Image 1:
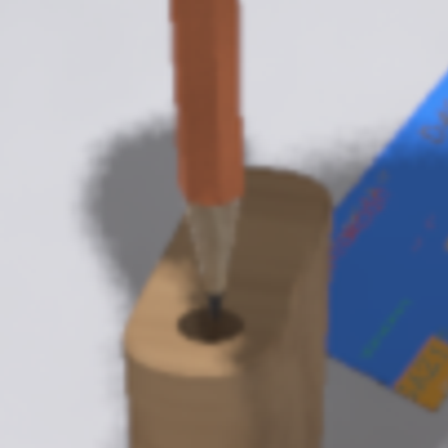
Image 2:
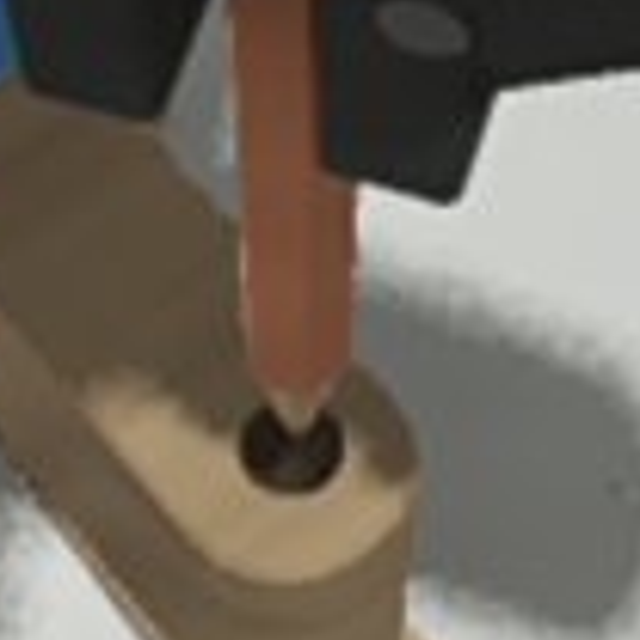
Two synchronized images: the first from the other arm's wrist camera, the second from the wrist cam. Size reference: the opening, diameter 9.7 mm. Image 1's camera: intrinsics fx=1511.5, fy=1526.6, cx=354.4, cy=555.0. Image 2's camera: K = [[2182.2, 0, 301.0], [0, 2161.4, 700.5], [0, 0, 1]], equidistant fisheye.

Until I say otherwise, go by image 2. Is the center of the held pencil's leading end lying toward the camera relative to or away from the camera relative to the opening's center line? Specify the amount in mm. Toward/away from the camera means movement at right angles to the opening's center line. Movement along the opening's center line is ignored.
away, 0.6 mm
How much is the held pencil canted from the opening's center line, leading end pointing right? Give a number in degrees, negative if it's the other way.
-1.0
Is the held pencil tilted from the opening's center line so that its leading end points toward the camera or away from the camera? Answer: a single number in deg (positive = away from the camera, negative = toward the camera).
2.4
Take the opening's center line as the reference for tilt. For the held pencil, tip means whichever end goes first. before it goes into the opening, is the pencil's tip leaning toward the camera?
no
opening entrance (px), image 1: [210, 325]
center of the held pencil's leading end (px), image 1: [215, 318]
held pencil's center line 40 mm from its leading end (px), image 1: [206, 45]
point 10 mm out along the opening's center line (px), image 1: [209, 262]
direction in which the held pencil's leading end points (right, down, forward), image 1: [-0.03, 0.73, 0.68]
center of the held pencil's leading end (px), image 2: [297, 436]
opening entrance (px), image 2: [291, 447]
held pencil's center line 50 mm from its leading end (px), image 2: [296, 176]
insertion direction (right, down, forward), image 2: [0.02, 0.27, 0.96]
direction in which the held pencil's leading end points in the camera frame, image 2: [0.00, 0.24, 0.97]
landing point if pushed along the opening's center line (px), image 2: [297, 441]
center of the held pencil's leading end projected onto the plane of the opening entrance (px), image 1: [216, 325]
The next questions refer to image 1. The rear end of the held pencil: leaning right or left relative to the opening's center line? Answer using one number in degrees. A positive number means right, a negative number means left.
-1.2
